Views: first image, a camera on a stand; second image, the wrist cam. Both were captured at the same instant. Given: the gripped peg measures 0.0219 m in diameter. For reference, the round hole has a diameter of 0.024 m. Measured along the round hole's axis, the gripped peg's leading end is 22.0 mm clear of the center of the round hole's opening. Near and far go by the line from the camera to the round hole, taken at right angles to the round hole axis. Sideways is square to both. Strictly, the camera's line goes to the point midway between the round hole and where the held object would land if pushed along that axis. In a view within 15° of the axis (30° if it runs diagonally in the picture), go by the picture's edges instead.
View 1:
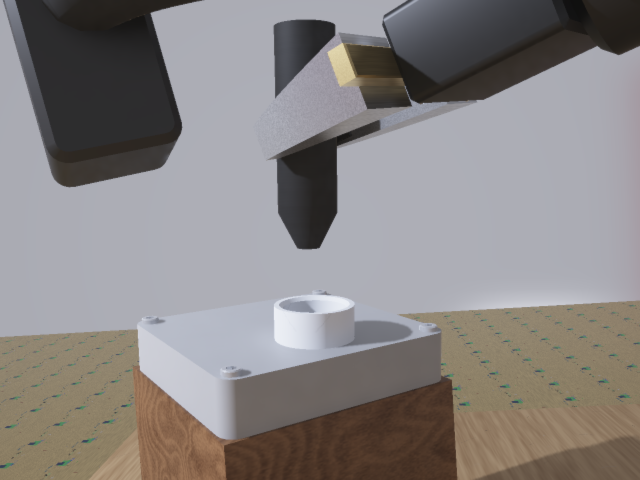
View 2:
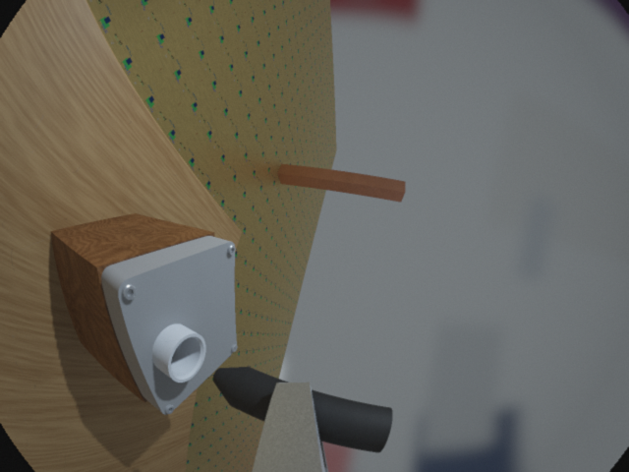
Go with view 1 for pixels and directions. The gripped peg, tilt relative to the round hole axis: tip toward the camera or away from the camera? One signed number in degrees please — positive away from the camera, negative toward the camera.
-1

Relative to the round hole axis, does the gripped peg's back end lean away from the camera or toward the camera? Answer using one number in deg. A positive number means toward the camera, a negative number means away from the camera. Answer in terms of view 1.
-1

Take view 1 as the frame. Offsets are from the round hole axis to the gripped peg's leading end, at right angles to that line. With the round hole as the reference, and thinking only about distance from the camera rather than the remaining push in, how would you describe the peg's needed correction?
Further from the camera
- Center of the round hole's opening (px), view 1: (314, 303)
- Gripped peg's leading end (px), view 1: (308, 247)
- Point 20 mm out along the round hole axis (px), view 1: (313, 251)
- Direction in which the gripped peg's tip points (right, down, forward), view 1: [0.02, 0.99, 0.12]
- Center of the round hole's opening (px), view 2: (188, 358)
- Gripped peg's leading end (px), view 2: (217, 375)
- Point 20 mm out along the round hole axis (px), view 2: (217, 375)
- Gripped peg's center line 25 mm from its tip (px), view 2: (264, 397)
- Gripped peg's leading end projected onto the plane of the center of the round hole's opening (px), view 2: (185, 356)
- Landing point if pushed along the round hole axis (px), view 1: (309, 306)
